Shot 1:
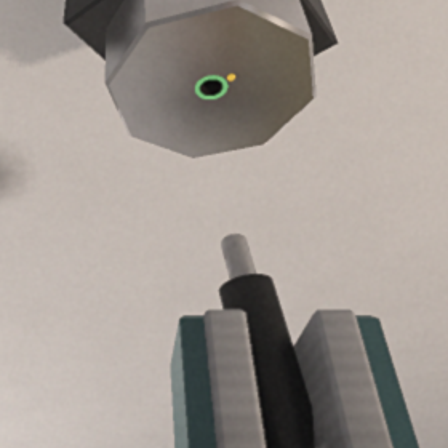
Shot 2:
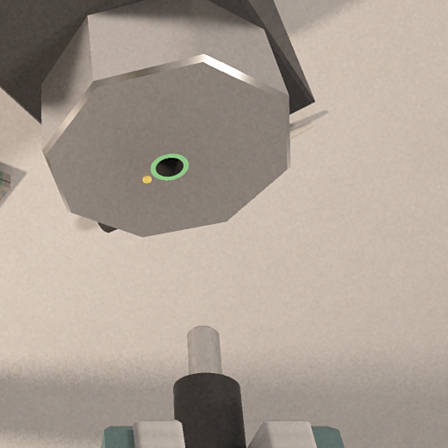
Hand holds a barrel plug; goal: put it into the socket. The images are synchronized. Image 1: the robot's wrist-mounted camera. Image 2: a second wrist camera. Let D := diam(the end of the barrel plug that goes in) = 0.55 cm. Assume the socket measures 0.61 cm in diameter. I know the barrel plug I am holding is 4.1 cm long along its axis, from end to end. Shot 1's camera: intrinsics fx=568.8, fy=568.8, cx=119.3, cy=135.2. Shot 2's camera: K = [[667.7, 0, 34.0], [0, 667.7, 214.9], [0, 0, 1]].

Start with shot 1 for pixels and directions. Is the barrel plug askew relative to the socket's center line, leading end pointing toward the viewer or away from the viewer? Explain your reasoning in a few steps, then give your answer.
Leading end at (232,238)
30 mm back along its center line: (273,387)
If it were straight, that would be at (255,387)
The difference has a component of 2.3 px away from the viewer
At about 1.91 px/mm, that's 2.3 / 1.91 = 1.2 mm
Its tail end leans asin(1.2 / 30) = 2° that way, so its leading end points toward the viewer
Final answer: toward
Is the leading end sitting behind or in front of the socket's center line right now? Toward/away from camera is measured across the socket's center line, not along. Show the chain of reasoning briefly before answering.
Shot 1: leading end at (232,238), socket at (211,87)
Shot 2: leading end at (202,331), socket at (169,167)
Let g be the gap along the axis, d the offset away from shot 1's camera, and s the offset to the right in shot 1
s ≈ -0.5 mm
In shot 1 it looks 31.7 mm out along the axis: 0.69 g + 0.72 d = 31.7
In shot 2 it looks 29.5 mm out along the axis: 0.73 g - 0.68 d - 0.03 s = 29.5
Solving: g = 43.0 mm, d = 2.8 mm
Final answer: behind
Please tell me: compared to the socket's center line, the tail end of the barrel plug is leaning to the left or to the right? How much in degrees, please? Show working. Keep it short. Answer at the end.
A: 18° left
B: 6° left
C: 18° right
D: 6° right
Leading end at (232,238)
30 mm back along its center line: (273,387)
If it were straight, that would be at (255,387)
The difference has a component of 17.9 px to the right
At about 5.86 px/mm, that's 17.9 / 5.86 = 3.1 mm
Its tail end leans asin(3.1 / 30) = 6° that way, so its leading end points to the left
Final answer: D
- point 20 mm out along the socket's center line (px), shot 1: (220,146)
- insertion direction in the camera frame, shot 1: [0.00, -0.74, 0.67]
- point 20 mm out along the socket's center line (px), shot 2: (182,238)
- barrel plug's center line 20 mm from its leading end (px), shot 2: (209,441)
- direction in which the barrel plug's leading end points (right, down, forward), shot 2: [0.11, -0.75, 0.65]
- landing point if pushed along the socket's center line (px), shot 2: (170,158)
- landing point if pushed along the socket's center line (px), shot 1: (210,95)
